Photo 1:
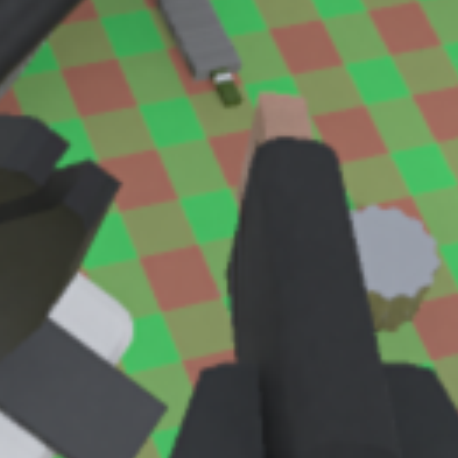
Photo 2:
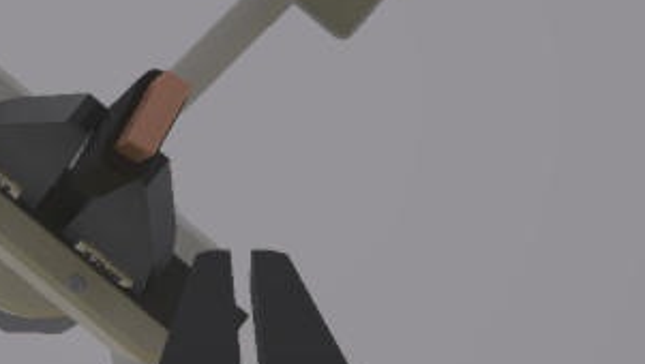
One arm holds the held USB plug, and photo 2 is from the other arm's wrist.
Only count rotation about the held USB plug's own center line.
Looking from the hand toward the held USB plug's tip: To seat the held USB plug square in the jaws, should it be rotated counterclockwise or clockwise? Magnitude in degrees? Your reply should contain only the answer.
counterclockwise, 10°
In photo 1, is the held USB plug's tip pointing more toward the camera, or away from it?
away
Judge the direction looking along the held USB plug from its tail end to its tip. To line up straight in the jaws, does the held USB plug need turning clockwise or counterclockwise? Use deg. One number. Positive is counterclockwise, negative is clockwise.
10
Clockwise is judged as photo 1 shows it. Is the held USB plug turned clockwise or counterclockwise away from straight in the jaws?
clockwise
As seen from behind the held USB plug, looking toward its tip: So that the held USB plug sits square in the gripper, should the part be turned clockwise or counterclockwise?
counterclockwise
